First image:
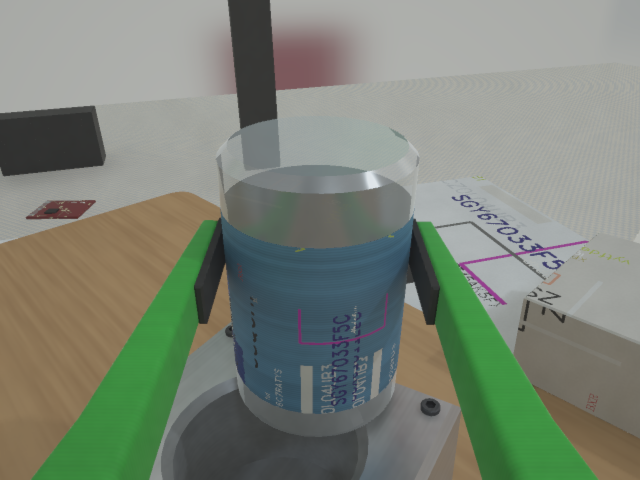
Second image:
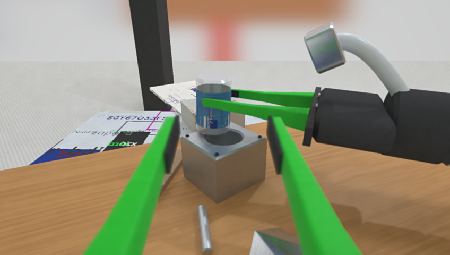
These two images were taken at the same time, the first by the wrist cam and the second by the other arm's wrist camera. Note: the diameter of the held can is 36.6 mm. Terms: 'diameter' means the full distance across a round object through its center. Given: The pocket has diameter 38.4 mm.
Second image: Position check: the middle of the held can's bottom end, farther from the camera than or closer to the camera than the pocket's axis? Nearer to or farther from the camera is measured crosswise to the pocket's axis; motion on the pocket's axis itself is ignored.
farther

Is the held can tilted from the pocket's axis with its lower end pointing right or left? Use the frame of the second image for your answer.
left

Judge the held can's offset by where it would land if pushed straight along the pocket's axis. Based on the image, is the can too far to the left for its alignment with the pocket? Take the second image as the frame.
Yes

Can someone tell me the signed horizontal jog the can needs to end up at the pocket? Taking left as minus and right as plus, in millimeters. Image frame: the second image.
+12 mm

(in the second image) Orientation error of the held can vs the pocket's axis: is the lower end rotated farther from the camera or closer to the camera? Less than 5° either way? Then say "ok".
ok

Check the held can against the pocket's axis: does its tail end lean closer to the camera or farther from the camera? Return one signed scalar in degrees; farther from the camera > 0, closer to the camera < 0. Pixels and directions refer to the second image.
1

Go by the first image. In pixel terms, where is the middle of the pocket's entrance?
(266, 439)

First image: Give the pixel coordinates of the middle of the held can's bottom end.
(316, 378)

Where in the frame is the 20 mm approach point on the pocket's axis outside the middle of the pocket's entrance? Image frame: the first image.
(258, 364)

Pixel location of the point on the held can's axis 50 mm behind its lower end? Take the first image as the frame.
(317, 182)

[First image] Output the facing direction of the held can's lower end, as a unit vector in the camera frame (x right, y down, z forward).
[-0.01, 0.87, 0.49]

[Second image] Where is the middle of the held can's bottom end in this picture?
(212, 129)

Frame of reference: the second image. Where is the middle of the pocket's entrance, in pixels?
(224, 136)

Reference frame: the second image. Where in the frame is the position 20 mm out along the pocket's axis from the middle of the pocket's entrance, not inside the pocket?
(223, 118)

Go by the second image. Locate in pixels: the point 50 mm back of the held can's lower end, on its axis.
(213, 84)

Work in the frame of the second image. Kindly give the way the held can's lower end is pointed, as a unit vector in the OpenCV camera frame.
[-0.04, 0.92, 0.39]

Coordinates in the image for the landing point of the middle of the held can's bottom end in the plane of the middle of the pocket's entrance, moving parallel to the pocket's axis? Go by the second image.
(212, 130)

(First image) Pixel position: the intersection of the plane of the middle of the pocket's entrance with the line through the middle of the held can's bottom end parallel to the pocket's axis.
(316, 381)

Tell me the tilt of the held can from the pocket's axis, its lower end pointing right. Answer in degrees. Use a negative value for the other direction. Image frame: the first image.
-2

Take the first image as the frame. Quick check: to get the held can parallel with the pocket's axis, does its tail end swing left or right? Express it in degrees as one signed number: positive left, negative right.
2
